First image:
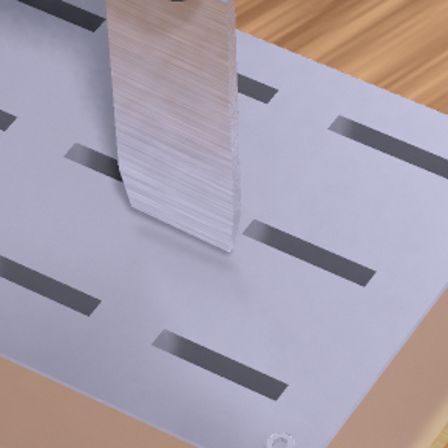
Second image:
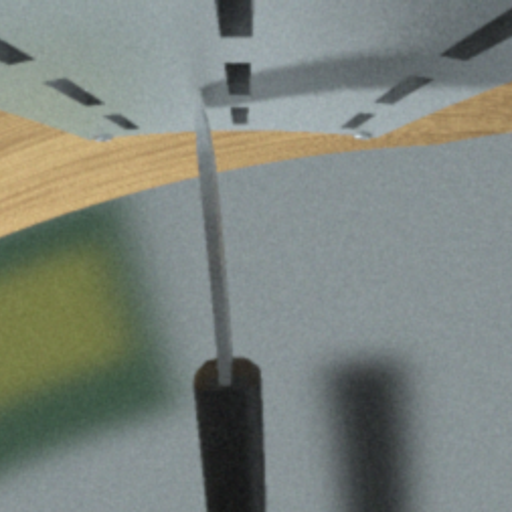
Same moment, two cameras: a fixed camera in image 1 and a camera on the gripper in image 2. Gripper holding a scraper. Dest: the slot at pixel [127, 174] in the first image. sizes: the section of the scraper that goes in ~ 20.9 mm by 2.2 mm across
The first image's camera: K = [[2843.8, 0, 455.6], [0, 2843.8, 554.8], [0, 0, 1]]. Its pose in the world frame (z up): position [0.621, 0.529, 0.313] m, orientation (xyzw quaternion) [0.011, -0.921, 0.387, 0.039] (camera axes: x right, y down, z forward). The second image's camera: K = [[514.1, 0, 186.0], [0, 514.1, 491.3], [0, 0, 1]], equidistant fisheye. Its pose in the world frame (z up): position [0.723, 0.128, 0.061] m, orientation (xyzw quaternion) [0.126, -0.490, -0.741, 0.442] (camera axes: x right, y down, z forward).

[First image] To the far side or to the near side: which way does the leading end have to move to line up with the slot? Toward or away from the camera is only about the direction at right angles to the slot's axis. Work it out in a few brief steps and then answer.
The first image: leading end at (181, 226), slot at (127, 174)
The second image: leading end at (202, 112), slot at (238, 80)
Let g be the gap along the axis, d the offset away from the first image's camera, and s the offset to the right in the first image
s ≈ 6.9 mm
In the first image it looks -9.2 mm out along the axis: 0.69 g + 0.73 d - 0.01 s = -9.2
In the second image it looks 6.0 mm out along the axis: 0.97 g - 0.16 d + 0.19 s = 6.0
Solving: g = 2.4 mm, d = -14.8 mm
Answer: far side
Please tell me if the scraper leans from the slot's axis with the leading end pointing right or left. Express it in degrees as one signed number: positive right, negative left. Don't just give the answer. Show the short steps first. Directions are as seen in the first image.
Leading end at (181, 226)
30 mm back along its center line: (173, 83)
If it were straight, that would be at (159, 88)
The difference has a component of 14.7 px right
At about 6.9 px/mm, that's 14.7 / 6.9 = 2.1 mm
Its tail end leans asin(2.1 / 30) = 4° that way, so its leading end points left
Answer: -4
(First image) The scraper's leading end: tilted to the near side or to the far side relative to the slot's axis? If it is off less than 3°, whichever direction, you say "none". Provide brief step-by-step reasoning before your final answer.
If it were straight, the scraper would be seen about 42° from end-on
It's seen about 44° from end-on
Its tail end leans 44 - 42 = 2° to the far side, so its leading end points to the near side
Answer: none
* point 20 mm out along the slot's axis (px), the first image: (111, 84)
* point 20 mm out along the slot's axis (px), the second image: (241, 200)
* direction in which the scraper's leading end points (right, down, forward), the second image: [-0.11, -0.83, -0.54]
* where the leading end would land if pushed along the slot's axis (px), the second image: (201, 100)
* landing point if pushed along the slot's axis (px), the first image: (183, 237)
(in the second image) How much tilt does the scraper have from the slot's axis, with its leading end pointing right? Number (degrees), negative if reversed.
-4
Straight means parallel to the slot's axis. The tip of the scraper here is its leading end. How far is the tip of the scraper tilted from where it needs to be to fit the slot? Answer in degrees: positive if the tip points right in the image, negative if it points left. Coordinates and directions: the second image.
-4°
